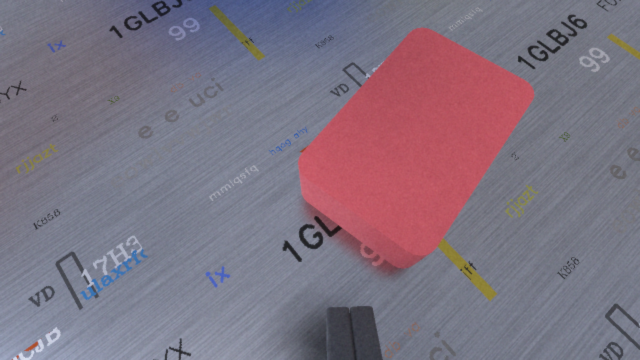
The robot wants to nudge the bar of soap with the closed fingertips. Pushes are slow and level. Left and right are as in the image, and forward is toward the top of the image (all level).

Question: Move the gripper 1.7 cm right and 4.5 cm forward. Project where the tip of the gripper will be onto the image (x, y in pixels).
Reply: (390, 199)

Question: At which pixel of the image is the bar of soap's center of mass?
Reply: (413, 142)

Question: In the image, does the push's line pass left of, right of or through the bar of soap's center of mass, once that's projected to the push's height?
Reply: Through it

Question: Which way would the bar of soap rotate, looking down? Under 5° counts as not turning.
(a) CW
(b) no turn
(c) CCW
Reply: b

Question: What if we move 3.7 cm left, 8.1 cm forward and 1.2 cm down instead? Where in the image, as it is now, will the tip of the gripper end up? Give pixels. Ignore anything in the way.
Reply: (259, 134)
